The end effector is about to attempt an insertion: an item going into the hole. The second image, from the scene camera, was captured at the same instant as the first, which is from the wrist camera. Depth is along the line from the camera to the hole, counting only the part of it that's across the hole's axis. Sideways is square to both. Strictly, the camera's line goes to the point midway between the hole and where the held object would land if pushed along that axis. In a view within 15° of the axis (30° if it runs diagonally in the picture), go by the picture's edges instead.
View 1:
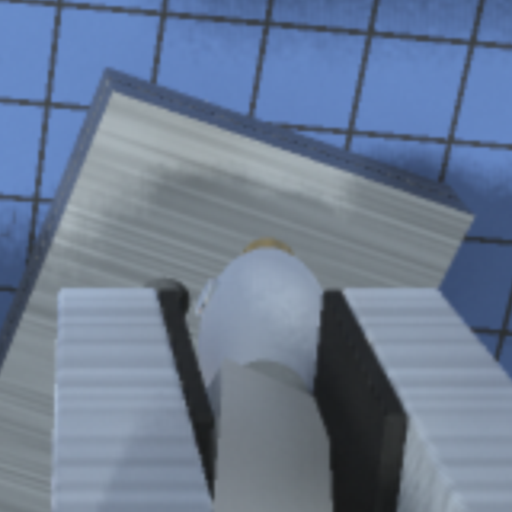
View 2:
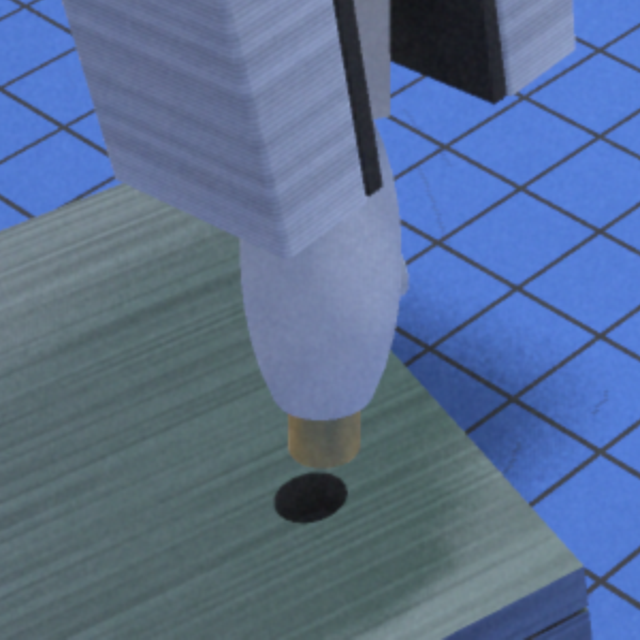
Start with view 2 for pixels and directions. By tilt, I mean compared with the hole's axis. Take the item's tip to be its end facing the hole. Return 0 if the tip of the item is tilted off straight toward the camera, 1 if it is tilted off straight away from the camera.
0
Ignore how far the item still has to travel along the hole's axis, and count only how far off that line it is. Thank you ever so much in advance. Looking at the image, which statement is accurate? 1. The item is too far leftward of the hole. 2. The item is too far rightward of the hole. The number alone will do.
2
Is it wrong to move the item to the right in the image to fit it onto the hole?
Yes
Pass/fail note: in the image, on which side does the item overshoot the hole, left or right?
Right
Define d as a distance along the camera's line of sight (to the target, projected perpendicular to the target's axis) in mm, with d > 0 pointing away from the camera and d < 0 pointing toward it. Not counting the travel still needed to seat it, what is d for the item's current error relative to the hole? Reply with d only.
-13.6
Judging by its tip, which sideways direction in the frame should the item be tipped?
Right
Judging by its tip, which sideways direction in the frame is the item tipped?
Left
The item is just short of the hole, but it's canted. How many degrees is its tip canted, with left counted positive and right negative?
+8°
